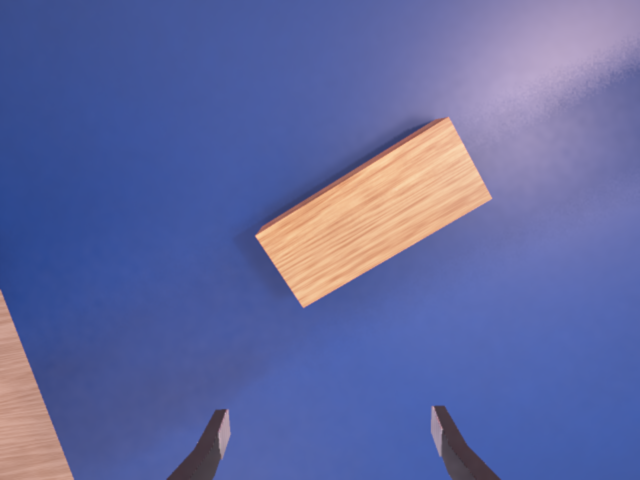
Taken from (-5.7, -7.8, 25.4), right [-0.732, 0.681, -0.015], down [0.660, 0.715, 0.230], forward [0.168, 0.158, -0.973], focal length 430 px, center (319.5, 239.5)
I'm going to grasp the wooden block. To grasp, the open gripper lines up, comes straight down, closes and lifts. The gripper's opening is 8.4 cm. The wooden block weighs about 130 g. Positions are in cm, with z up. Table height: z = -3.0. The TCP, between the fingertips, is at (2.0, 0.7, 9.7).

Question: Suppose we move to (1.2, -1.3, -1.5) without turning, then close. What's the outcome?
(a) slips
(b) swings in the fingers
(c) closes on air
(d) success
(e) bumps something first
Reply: a
